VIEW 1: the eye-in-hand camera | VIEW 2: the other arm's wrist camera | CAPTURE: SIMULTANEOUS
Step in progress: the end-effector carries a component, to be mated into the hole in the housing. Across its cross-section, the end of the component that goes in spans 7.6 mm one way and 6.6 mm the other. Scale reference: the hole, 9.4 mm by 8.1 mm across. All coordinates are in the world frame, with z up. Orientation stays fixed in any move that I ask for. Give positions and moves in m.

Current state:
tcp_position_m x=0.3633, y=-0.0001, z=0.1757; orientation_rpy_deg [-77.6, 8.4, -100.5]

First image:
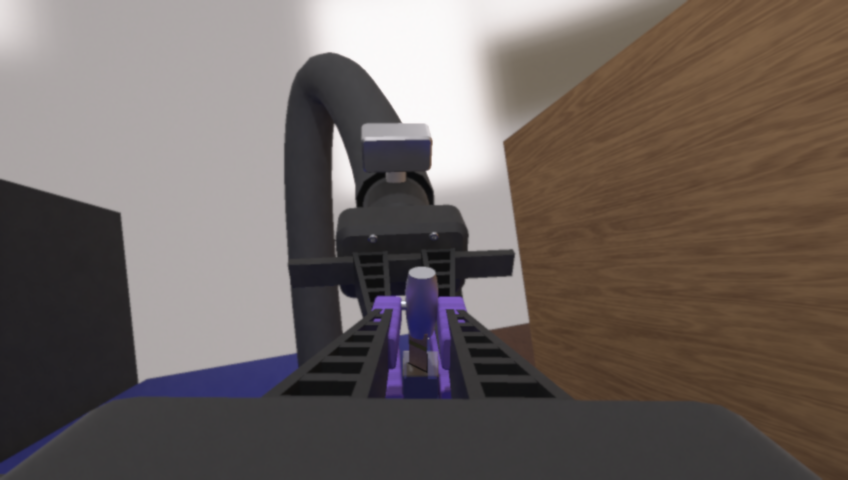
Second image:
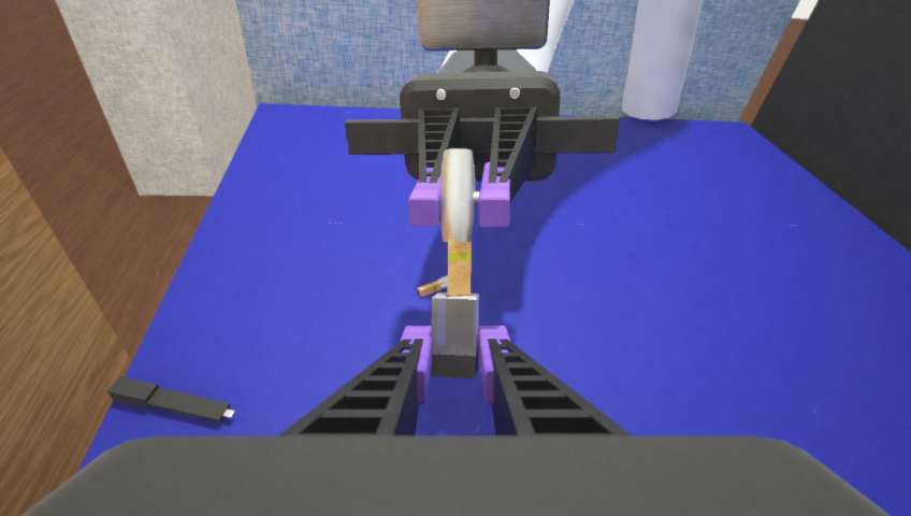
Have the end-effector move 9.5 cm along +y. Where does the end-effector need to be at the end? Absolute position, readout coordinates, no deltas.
x=0.3633, y=0.0949, z=0.1757
